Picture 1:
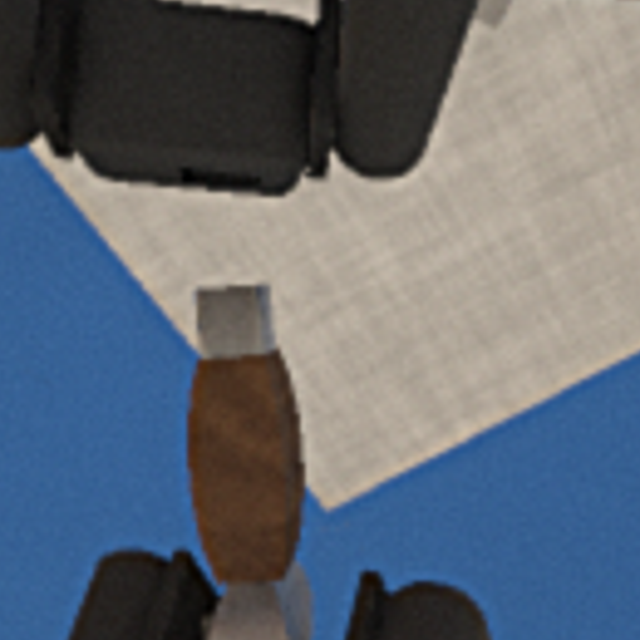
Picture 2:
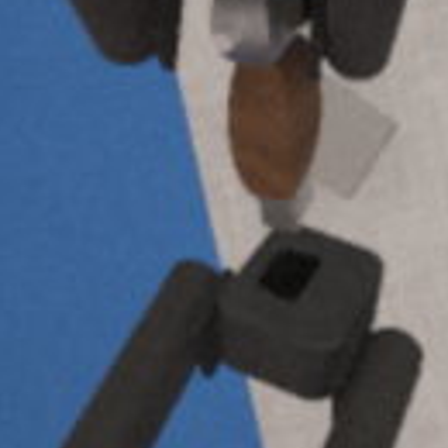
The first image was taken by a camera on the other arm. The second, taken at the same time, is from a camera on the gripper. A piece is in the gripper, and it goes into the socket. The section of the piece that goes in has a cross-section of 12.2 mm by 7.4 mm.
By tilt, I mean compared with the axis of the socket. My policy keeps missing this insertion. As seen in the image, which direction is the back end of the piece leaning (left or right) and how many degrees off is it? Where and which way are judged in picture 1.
Right, 9.4 degrees

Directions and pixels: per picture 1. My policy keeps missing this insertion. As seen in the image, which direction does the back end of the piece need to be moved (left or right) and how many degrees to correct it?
Left, 9.4 degrees

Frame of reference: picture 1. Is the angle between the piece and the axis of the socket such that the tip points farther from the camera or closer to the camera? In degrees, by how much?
closer, 1.0°

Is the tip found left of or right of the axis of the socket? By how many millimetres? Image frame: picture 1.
right, 2.6 mm

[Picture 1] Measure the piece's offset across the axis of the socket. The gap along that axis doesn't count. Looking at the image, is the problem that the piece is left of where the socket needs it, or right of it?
It's right of it.

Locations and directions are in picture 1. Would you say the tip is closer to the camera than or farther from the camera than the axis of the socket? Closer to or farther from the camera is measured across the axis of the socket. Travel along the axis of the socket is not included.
farther

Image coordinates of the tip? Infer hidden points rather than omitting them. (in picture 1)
(234, 286)

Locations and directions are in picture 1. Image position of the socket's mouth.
(220, 178)

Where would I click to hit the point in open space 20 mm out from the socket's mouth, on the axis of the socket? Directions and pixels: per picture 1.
(206, 352)

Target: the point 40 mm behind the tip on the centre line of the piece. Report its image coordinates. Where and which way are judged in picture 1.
(263, 620)

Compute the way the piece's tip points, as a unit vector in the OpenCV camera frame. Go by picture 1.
[-0.08, -1.00, -0.05]

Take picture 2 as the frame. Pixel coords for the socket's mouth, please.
(288, 273)

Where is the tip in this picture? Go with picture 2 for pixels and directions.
(287, 212)

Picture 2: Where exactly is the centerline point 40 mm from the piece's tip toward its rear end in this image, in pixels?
(266, 11)

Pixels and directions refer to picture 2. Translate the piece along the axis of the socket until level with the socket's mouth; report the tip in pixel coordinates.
(284, 258)

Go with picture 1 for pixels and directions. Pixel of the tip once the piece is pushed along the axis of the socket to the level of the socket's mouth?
(242, 184)

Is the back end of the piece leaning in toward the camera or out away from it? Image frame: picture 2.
away

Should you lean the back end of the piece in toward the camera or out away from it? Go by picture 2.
toward
